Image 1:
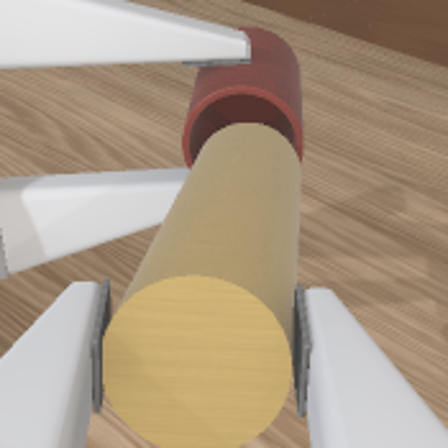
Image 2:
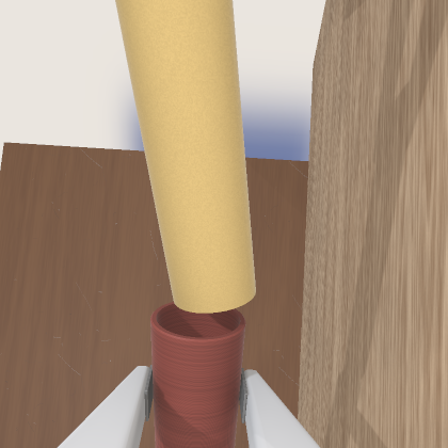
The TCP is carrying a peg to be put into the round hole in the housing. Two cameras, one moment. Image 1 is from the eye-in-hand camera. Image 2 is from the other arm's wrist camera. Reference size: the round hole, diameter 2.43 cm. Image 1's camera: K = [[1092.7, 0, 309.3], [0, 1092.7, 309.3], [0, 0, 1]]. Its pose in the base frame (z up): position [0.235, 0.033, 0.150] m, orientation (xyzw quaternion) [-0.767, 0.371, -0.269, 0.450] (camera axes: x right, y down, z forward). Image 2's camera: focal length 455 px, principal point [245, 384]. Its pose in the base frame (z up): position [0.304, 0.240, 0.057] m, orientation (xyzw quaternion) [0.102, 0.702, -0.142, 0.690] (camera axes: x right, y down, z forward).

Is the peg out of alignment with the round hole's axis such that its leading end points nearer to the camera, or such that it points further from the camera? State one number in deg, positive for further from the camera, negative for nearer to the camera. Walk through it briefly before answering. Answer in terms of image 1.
If it were straight, the peg would be seen about 22° from end-on
It's seen about 12° from end-on
Its tail end leans 22 - 12 = 10° nearer to the camera, so its leading end points further from the camera
Answer: 10

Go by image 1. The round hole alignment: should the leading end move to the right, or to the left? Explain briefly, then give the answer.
Leading end at [248, 175], round hole at [242, 146]
Gap along the axis ≈ 7.0 mm
Pushed straight in, it lands at [249, 164]
Its miss has a component of 7.8 px to the right
Scale that way ≈ 4.42 px/mm
Offset = 7.8 / 4.42 = 1.8 mm
Answer: Left

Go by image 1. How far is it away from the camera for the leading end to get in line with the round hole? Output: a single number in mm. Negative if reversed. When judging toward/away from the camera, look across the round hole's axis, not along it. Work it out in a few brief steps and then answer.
Image 1: leading end at [248, 175], round hole at [242, 146]
Image 2: leading end at [214, 294], round hole at [198, 317]
Let g be the gap along the axis, d the offset away from image 1's camera, and s the offset to the right in image 1
s ≈ 1.8 mm
In image 1 it looks 6.3 mm out along the axis: 0.34 g + 0.94 d - 0.01 s = 6.3
In image 2 it looks 6.8 mm out along the axis: 0.9 g - 0.06 d + 0.42 s = 6.8
Solving: g = 7.0 mm, d = 4.2 mm
Answer: -4.2
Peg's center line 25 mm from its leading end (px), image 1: [241, 201]
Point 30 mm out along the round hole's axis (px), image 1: [238, 197]
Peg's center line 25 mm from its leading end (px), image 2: [202, 203]
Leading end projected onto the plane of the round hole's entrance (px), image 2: [213, 316]
